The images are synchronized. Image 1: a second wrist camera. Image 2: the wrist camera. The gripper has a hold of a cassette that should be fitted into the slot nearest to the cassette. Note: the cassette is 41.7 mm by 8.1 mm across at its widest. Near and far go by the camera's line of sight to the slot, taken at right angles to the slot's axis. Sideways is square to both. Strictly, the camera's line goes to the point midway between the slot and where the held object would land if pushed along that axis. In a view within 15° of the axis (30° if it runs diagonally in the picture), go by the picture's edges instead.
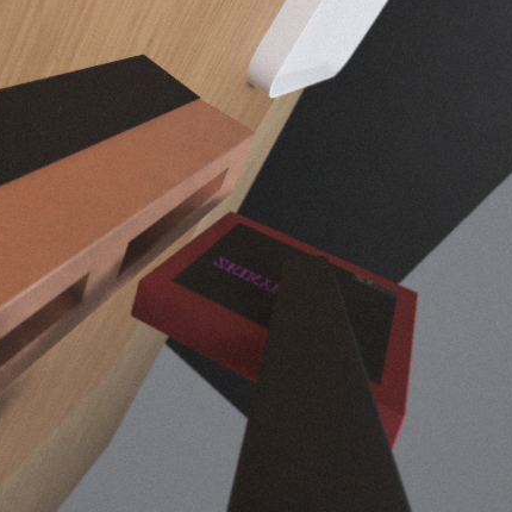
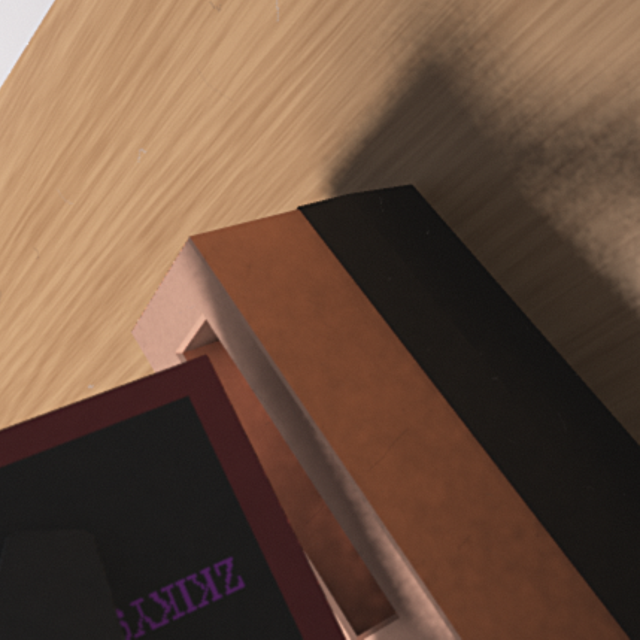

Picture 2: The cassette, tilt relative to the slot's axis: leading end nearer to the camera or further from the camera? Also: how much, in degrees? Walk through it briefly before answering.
Leading end at (272,518)
20 mm back along its center line: (129,582)
If it were straight, that would be at (140,578)
The difference has a component of 13.7 px further from the camera
At about 3.94 px/mm, that's 13.7 / 3.94 = 3.5 mm
Its rear end leans asin(3.5 / 20) = 10° that way, so its leading end points nearer to the camera
Answer: Nearer, 10°
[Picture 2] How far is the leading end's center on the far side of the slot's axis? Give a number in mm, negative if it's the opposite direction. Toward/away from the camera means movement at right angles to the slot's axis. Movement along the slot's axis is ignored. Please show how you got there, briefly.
Picture 2: leading end at (272,518), slot at (273,469)
Picture 1: leading end at (187,253), slot at (184,212)
Let g be the gap along the axis, d the offset away from picture 2's camera, and s the offset downward in picture 2
s ≈ 5.3 mm
In picture 2 it looks 2.7 mm out along the axis: 0.8 g + 0.6 d - 0.01 s = 2.7
In picture 1 it looks 6.6 mm out along the axis: 0.96 g - 0.15 d - 0.25 s = 6.6
Solving: g = 7.4 mm, d = -5.3 mm
Answer: -5.3
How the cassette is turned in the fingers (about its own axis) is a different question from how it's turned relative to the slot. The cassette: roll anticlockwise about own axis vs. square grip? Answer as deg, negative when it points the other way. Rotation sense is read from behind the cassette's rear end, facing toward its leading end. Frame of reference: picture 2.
-28
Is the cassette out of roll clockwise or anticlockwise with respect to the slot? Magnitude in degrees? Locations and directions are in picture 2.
Clockwise, 10°
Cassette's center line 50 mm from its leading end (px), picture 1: (386,348)
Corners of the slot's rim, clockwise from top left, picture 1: (129,242), (232,165), (221,190), (119,274)
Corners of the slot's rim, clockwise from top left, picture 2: (203,319), (393,614), (353,638), (178,354)
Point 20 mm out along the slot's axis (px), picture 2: (153,520)
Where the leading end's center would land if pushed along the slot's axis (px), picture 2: (316,498)
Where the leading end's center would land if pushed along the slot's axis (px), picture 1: (164,237)
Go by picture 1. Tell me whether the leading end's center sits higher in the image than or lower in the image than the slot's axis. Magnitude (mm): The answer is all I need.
Lower, 7.5 mm
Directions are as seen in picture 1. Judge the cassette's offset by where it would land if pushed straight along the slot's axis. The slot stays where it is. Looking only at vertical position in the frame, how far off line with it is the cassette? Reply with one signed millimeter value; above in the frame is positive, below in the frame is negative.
-7.5 mm
